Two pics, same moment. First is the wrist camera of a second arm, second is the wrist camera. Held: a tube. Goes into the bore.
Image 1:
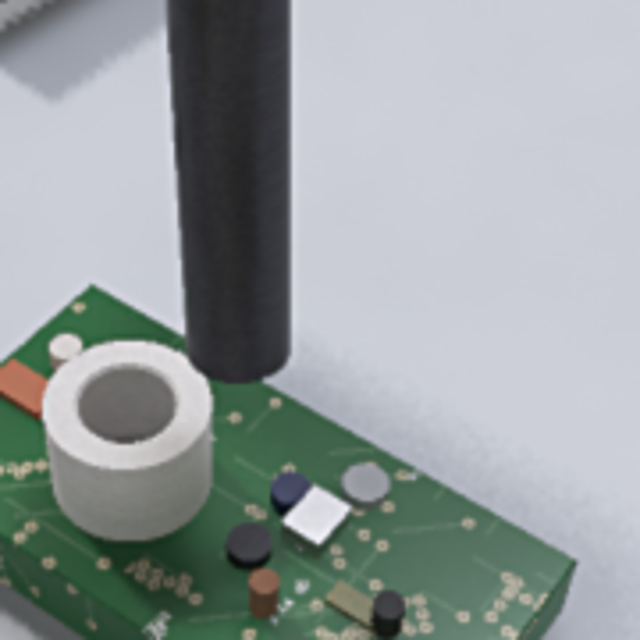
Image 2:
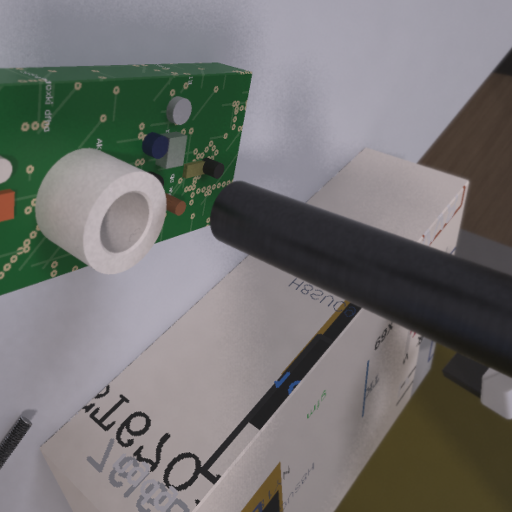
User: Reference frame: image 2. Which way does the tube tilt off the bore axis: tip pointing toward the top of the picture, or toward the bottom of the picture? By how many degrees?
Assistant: Down, 1°
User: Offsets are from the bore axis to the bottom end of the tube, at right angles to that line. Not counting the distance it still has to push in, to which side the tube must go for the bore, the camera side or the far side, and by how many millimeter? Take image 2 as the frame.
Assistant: To the camera side, 9.8 mm.
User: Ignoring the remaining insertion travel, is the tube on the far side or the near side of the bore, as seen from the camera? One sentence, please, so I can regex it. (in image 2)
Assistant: It is on the far side.
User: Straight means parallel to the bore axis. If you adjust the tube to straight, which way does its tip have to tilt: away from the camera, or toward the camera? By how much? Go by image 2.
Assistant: Toward the camera, 8 degrees
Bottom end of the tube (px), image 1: [238, 349]
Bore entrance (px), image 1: [127, 402]
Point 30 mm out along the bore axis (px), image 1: [114, 238]
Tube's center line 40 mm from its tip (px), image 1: [230, 59]
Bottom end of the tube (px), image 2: [233, 211]
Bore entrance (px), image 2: [127, 223]
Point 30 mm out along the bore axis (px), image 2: [242, 287]
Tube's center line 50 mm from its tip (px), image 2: [485, 314]
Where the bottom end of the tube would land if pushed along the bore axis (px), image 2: [178, 186]
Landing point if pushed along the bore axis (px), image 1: [237, 428]
